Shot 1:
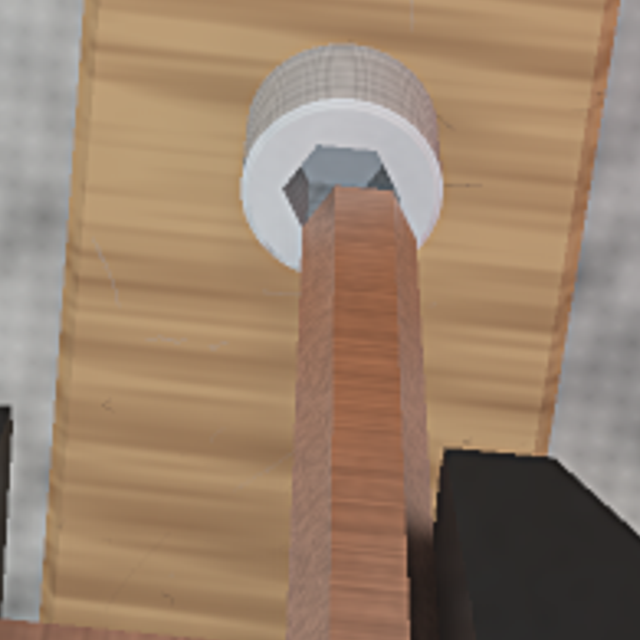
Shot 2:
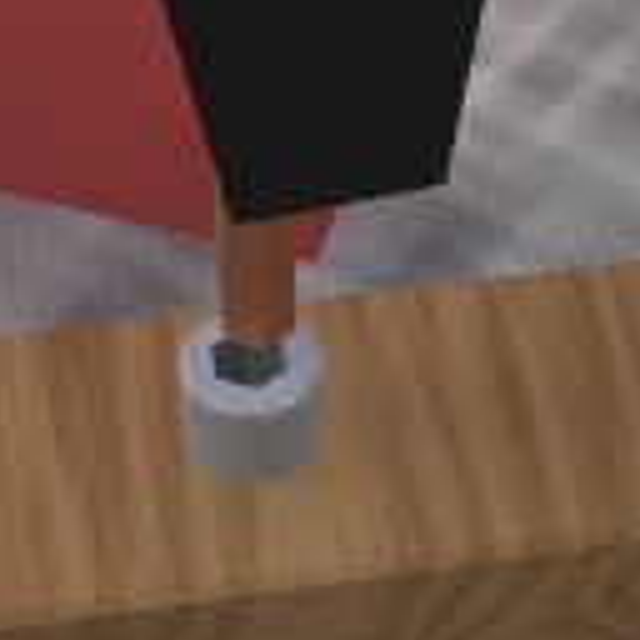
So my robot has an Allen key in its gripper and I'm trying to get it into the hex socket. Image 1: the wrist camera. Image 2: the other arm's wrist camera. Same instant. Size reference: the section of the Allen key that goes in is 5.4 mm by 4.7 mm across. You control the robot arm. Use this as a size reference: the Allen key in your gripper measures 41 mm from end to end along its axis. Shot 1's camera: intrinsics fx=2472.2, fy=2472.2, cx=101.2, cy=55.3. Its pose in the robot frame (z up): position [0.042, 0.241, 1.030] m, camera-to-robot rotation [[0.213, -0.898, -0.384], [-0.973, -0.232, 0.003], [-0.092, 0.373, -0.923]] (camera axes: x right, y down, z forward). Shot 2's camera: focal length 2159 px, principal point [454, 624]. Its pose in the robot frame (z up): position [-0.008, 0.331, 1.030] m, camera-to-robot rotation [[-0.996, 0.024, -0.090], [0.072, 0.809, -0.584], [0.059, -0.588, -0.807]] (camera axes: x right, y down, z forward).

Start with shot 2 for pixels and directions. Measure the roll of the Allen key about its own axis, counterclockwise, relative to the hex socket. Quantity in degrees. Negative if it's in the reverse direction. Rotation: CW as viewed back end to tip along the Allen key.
1
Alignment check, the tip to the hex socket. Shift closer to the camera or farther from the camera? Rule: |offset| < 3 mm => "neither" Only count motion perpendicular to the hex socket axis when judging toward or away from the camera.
neither
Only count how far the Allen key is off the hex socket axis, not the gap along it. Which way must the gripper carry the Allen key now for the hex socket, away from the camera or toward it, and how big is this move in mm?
Toward the camera, 1.0 mm.
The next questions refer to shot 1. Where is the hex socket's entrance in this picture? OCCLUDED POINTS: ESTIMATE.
[341, 194]
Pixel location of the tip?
[359, 229]
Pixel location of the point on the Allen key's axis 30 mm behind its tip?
[362, 589]
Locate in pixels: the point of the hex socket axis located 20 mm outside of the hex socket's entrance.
[340, 401]
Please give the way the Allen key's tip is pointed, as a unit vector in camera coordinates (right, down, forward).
[0.09, -0.37, 0.92]
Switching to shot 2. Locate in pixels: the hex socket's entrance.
[249, 358]
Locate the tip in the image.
[256, 324]
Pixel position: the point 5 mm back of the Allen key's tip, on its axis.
[255, 271]
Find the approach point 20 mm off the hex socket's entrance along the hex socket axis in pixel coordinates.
[243, 133]
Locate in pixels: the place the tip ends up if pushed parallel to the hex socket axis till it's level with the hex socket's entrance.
[257, 347]
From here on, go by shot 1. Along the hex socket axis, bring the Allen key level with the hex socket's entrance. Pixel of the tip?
[359, 209]
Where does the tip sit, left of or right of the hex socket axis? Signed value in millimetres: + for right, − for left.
0.8
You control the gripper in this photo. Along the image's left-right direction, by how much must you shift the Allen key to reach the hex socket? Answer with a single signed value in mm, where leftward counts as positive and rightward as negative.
+0.8 mm
